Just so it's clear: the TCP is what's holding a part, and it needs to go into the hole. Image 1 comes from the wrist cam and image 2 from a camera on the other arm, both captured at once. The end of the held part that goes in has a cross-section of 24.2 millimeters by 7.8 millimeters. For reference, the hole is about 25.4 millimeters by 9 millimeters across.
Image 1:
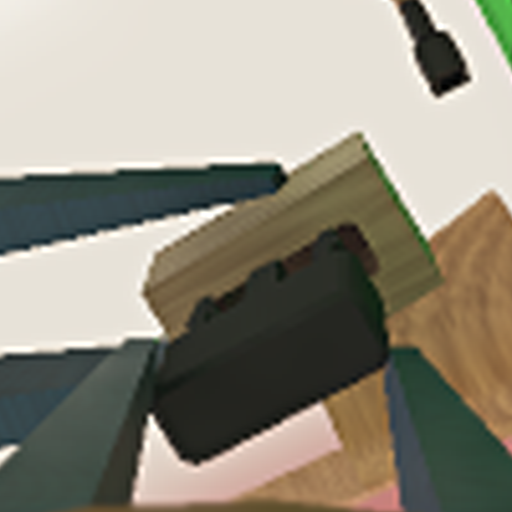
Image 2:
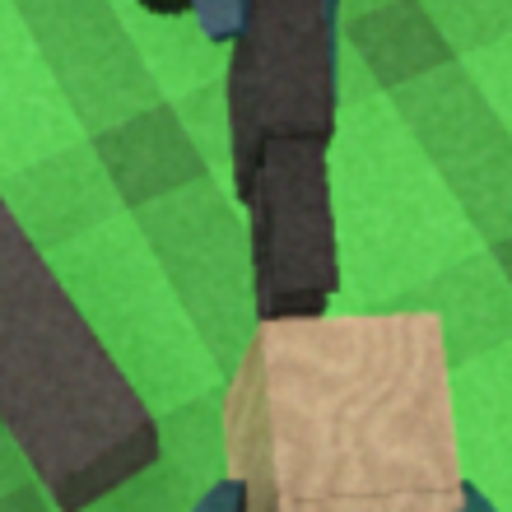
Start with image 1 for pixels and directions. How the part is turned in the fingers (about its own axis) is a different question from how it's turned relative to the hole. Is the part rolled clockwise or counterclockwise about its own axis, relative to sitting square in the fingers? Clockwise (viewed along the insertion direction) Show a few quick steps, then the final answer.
Across its leading end, its midline runs from (209, 325) to (345, 250)
Square in the fingers, that would run from (198, 285) to (355, 290)
So it's rolled about 32° counterclockwise
=> counterclockwise
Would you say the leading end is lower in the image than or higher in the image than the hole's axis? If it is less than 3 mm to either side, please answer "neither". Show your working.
Leading end at (277, 288), hole at (292, 289)
Gap along the axis ≈ 6.4 mm
Pushed straight in, it lands at (277, 276)
Its miss has a component of 12.2 px up in the image
Scale that way ≈ 6.78 px/mm
Offset = 12.2 / 6.78 = 1.8 mm
=> neither
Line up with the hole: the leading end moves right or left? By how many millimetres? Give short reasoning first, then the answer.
Leading end at (277, 288), hole at (292, 289)
Gap along the axis ≈ 6.4 mm
Pushed straight in, it lands at (277, 276)
Its miss has a component of 15.2 px left
Scale that way ≈ 7.0 px/mm
Offset = 15.2 / 7.0 = 2.2 mm
=> 2.2 mm right
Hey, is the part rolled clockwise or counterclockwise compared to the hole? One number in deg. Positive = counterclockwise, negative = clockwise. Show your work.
Across its leading end, its midline runs from (209, 325) to (345, 250)
Matched to the hole, that would run from (210, 327) to (344, 248)
So it's rolled about 2° clockwise
=> -2
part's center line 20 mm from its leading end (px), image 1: (273, 329)
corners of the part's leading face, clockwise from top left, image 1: (195, 301), (331, 226), (359, 274), (223, 348)
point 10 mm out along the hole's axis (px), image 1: (292, 307)
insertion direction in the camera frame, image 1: [0.04, -0.20, 0.98]
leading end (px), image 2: (297, 314)
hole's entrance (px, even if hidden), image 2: (321, 362)
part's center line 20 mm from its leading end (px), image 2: (284, 173)
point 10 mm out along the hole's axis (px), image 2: (313, 289)
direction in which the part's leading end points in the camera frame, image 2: [0.10, 0.96, -0.27]
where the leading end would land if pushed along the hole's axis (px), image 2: (302, 361)
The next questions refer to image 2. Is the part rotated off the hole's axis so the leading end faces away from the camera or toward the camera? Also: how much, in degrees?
1° away
